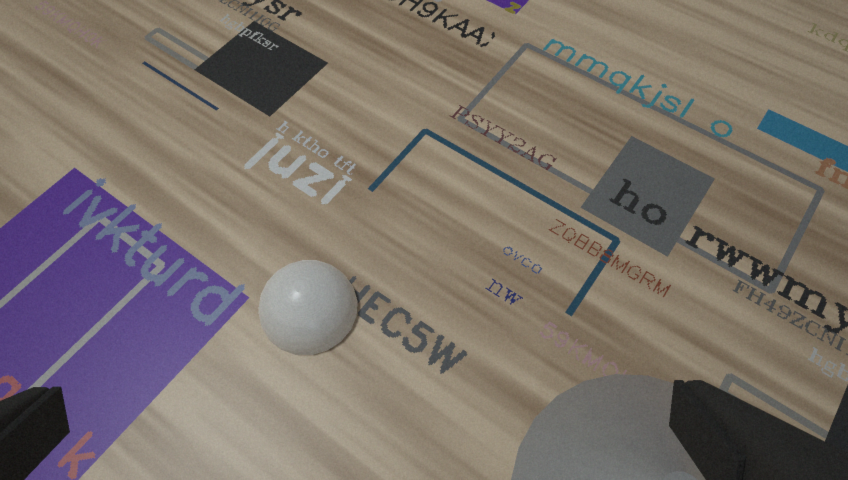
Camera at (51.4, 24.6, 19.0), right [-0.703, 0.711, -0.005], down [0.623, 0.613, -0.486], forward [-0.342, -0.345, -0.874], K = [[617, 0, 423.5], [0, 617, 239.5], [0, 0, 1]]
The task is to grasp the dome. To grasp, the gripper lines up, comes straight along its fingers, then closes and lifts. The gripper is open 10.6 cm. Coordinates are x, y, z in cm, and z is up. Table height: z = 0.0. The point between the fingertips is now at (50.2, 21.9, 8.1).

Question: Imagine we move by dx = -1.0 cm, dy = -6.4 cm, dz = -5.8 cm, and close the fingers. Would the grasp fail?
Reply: Yes

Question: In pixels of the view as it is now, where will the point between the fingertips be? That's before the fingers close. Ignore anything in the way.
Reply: (262, 279)

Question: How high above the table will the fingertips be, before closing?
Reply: 2.3 cm

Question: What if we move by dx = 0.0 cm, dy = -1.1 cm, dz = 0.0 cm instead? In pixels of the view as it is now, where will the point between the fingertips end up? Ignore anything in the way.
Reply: (327, 363)

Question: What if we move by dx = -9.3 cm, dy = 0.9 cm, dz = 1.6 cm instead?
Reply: (734, 86)
